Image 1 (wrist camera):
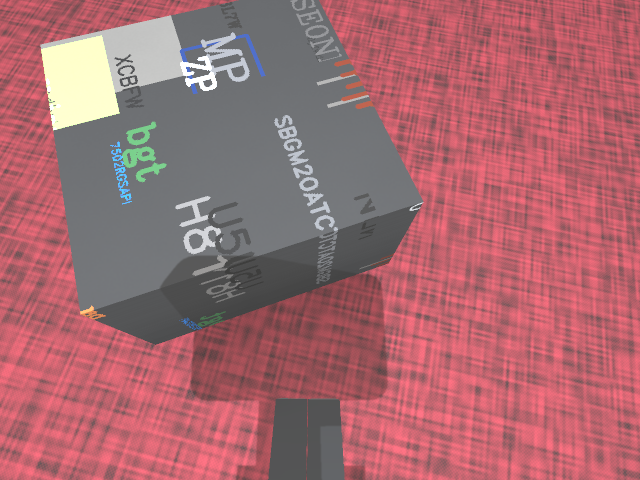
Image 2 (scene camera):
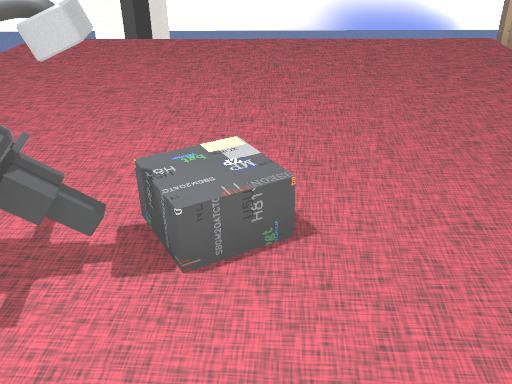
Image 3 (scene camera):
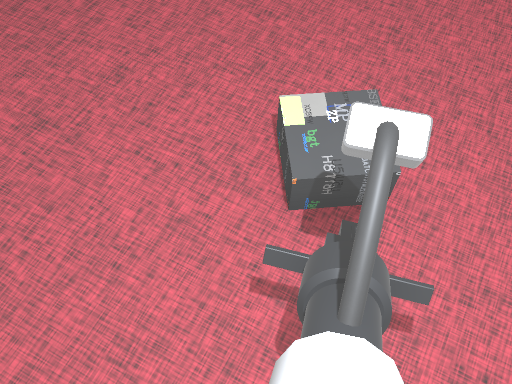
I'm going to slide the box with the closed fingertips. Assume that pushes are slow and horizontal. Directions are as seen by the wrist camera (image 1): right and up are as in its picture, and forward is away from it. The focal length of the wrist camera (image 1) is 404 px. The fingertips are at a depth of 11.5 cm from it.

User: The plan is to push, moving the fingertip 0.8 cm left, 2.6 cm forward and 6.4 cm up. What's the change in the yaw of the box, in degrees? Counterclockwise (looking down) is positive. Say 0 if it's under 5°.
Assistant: 9

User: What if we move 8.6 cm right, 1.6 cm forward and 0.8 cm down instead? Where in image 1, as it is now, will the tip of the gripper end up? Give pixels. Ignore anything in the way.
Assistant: [572, 420]

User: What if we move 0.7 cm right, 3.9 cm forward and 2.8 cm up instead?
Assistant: [327, 299]

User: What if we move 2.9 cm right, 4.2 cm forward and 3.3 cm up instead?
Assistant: [386, 287]
